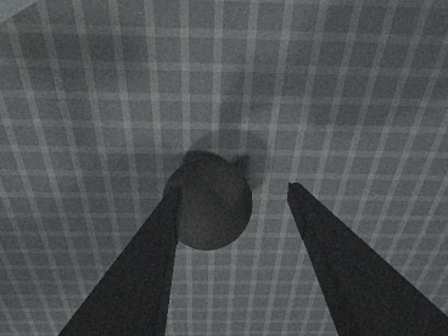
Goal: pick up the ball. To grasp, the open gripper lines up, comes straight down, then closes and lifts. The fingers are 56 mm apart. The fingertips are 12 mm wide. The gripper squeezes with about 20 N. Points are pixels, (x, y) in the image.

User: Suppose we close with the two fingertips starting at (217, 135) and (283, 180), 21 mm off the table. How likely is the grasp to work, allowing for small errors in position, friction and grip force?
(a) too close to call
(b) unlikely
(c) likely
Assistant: b
